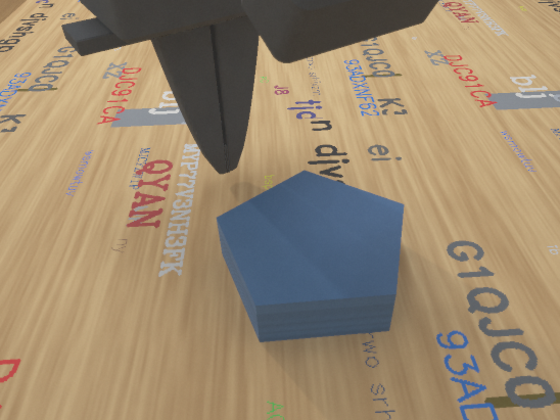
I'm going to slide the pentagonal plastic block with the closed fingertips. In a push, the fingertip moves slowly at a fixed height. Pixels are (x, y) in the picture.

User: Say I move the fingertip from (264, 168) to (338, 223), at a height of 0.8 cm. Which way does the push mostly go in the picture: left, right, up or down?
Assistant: right

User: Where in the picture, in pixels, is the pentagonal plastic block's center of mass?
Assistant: (314, 251)

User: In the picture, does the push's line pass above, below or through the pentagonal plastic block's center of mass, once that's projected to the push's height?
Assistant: Above it

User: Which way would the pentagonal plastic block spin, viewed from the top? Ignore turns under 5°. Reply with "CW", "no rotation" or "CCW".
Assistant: CW
